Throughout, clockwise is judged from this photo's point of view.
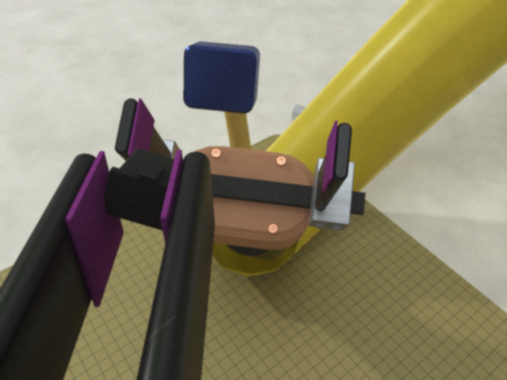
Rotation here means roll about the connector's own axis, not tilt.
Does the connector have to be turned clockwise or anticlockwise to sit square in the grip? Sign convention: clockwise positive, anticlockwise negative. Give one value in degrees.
-19
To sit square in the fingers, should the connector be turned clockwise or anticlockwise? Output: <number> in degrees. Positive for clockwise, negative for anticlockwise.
-19
